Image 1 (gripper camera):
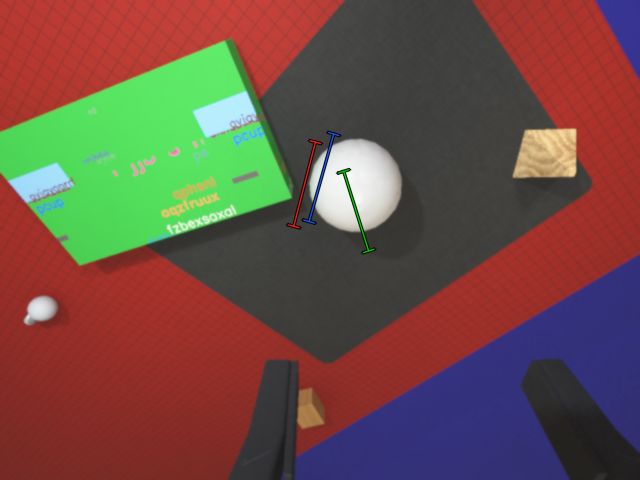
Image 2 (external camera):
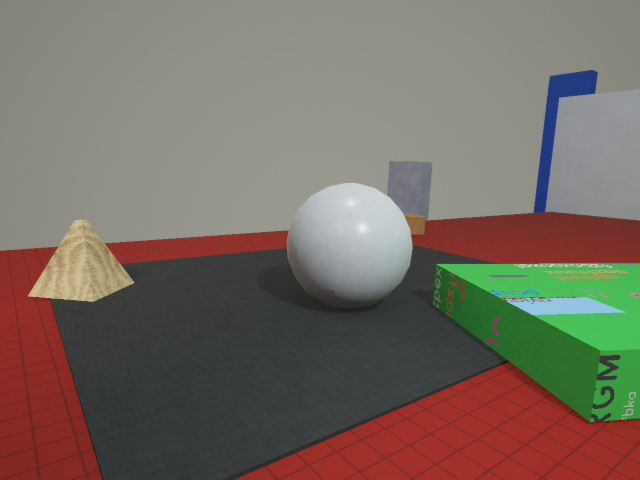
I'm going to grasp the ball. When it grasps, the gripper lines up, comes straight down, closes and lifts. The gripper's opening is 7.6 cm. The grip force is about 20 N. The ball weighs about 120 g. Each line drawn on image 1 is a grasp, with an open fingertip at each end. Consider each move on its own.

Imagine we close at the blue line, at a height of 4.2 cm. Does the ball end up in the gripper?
No

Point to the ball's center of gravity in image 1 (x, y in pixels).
(355, 186)

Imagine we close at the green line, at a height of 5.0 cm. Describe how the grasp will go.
A finger hits the ball on the way in.
